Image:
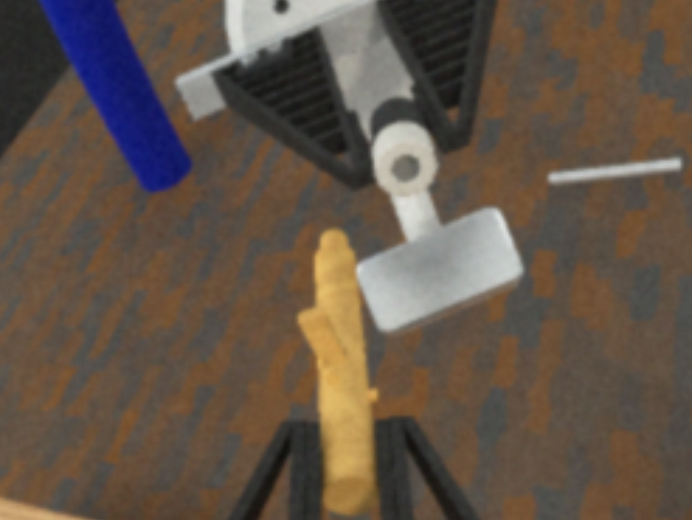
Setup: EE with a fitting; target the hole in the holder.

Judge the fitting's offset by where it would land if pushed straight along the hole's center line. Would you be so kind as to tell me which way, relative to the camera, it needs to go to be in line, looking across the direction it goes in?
Toward the camera

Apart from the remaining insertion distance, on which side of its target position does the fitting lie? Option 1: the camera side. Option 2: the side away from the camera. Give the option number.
2
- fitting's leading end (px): (333, 240)
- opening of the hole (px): (406, 169)
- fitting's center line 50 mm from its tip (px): (344, 393)
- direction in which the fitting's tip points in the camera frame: [-0.03, -0.64, 0.77]
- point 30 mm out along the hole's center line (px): (420, 246)
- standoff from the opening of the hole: 0.1 mm
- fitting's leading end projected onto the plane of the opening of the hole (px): (333, 239)
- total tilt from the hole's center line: 1°
